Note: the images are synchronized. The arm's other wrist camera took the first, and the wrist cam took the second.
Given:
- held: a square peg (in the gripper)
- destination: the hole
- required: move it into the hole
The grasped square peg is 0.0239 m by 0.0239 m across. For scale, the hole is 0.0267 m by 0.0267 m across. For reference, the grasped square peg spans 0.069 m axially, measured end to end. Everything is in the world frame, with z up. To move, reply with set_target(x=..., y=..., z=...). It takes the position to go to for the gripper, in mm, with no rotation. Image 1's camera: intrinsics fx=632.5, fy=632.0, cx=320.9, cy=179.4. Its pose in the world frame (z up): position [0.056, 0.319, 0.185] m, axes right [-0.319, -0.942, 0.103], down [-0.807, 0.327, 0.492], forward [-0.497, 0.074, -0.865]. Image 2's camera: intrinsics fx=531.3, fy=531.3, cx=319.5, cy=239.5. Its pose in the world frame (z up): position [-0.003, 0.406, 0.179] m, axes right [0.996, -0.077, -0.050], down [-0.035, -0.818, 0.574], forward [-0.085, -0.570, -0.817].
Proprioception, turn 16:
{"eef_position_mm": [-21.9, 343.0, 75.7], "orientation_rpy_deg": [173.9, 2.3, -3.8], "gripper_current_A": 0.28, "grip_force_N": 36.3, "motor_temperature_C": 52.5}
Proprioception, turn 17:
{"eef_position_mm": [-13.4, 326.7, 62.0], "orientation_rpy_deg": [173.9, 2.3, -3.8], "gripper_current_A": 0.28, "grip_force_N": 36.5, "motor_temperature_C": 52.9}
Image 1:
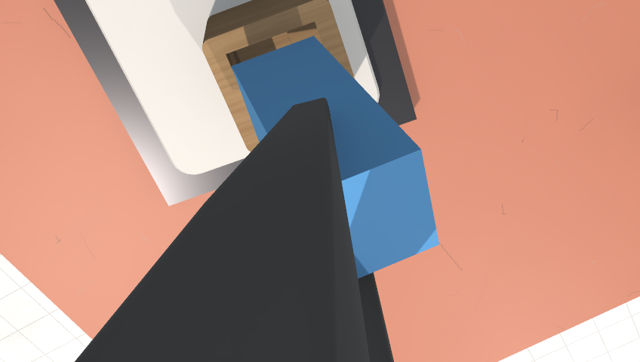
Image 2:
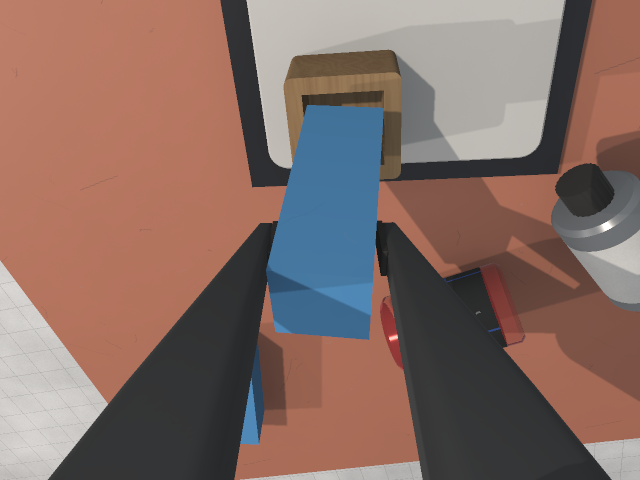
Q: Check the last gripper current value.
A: 0.28 A

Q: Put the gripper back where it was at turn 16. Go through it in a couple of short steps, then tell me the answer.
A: Now at [-13.4, 326.7, 62.0]
Move by [-8.5, 16.3, 13.7]
x: -13.4 - 8.5 = -21.9
y: 326.7 + 16.3 = 343.0
z: 62.0 + 13.7 = 75.7
Final answer: set_target(x=-21.9, y=343.0, z=75.7)
